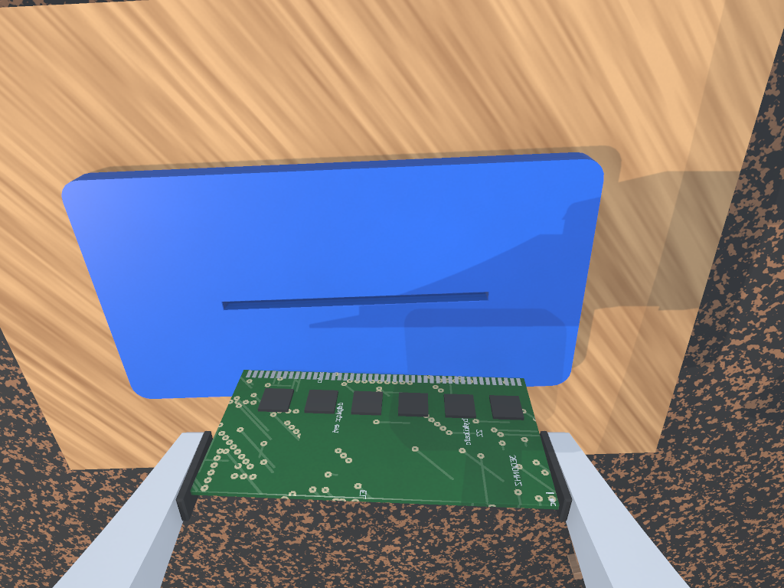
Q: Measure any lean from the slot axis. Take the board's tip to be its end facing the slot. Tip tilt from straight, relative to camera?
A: 2° toward the camera.

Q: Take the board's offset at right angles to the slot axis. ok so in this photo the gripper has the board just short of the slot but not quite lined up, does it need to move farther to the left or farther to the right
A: farther to the left

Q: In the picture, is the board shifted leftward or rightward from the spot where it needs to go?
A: It's shifted rightward.

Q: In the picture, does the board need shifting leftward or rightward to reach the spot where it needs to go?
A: It needs shifting leftward.

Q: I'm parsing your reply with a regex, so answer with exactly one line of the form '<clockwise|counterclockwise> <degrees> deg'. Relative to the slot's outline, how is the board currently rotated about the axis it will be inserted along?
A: clockwise 2 deg

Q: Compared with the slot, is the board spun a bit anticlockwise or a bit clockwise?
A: clockwise

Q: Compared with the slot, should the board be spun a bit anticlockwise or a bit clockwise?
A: anticlockwise

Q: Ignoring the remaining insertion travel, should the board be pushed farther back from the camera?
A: No.

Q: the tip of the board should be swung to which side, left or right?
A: left

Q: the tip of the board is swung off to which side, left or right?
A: right
